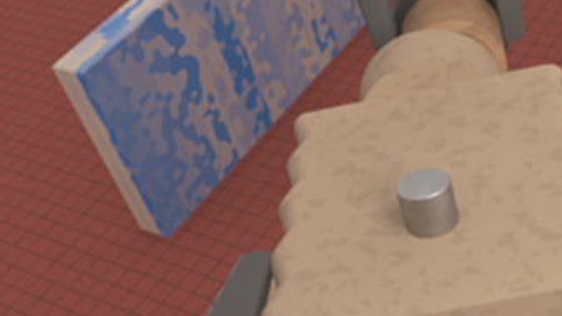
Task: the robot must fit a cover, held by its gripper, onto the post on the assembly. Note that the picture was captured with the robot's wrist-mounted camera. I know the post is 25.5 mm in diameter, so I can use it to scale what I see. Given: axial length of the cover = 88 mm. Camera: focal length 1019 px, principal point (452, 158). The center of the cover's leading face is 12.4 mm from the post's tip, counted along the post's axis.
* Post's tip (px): (453, 73)
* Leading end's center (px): (432, 95)
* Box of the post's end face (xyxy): [408, 31, 498, 113]
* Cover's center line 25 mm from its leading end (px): (436, 150)
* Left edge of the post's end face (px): (408, 75)
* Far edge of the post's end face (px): (454, 114)
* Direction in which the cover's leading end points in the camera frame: [-0.05, -0.50, 0.86]
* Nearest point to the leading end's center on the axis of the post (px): (455, 96)
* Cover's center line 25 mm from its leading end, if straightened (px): (433, 148)
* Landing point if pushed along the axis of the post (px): (432, 72)
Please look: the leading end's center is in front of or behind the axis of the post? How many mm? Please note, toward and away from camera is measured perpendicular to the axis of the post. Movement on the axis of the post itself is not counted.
0 mm
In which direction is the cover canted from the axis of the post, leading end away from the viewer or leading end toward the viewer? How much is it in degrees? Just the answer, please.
1 degree toward
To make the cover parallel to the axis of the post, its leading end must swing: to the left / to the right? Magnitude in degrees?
1 degree right
